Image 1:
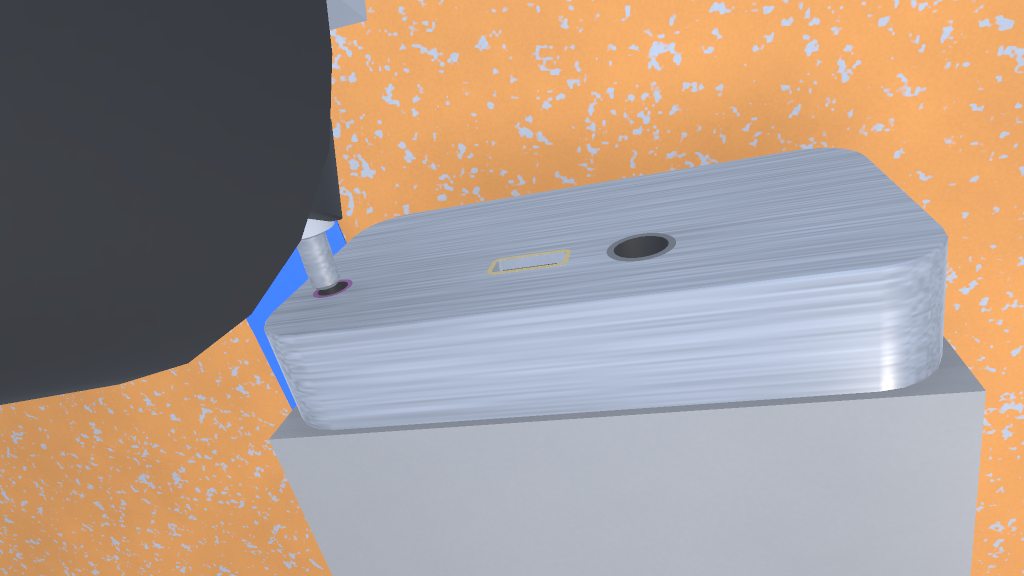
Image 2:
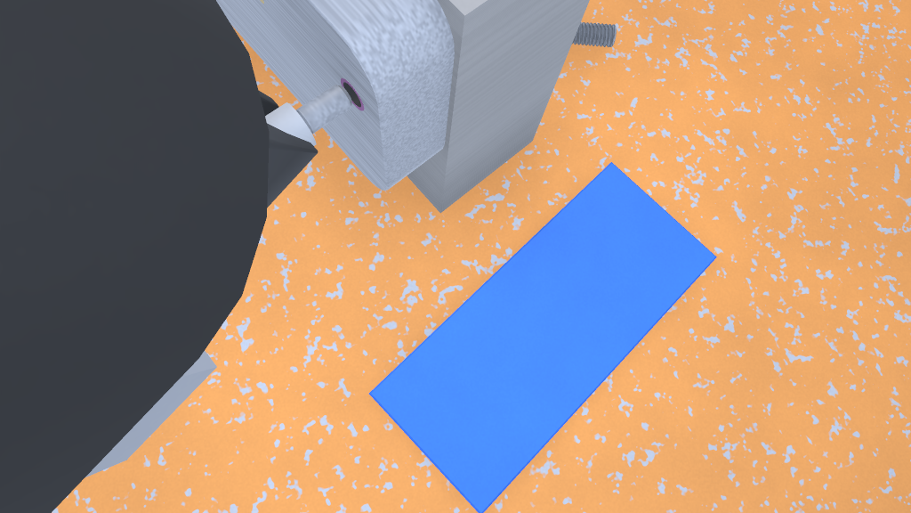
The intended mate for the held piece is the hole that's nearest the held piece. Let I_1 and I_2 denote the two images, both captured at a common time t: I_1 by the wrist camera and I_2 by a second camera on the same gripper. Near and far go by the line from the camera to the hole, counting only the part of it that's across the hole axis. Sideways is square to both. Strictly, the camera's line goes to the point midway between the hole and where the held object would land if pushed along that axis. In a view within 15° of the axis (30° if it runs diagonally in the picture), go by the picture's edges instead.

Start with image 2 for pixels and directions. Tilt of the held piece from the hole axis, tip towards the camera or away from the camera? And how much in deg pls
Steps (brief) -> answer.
If it were straight, the held piece would be seen about 75° from end-on
It's seen about 76° from end-on
Its back end leans 76 - 75 = 1° away from the camera, so its tip points towards the camera
Final answer: towards, 1°

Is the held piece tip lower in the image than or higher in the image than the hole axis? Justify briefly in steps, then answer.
Tip at [346, 94], hole at [352, 94]
Gap along the axis ≈ 1.4 mm
Pushed straight in, it lands at [351, 90]
Its miss has a component of 3.7 px up in the image
Scale that way ≈ 5.18 px/mm
Offset = 3.7 / 5.18 = 0.7 mm
Final answer: higher

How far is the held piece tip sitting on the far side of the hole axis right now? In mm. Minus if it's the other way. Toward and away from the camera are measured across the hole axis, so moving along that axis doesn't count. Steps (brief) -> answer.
Image 2: tip at [346, 94], hole at [352, 94]
Image 1: tip at [327, 285], hole at [333, 288]
Let g be the gap along the axis, d the offset away from image 2's camera, and s the offset downward in image 2
s ≈ -0.7 mm
In image 2 it looks 1.0 mm out along the axis: 0.96 g + 0.27 d = 1.0
In image 1 it looks -0.7 mm across the axis (right is positive): 0.88 d - 0.47 s = -0.7
Solving: g = 1.4 mm, d = -1.2 mm
Final answer: -1.2

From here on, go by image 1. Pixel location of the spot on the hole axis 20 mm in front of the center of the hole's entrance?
[295, 187]

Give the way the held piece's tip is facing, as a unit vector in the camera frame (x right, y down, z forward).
[0.20, 0.89, 0.41]

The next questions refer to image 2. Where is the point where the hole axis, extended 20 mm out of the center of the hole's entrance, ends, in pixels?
[271, 150]

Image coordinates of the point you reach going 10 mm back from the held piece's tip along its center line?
[305, 121]

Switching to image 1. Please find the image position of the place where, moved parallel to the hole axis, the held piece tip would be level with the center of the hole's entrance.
[329, 291]
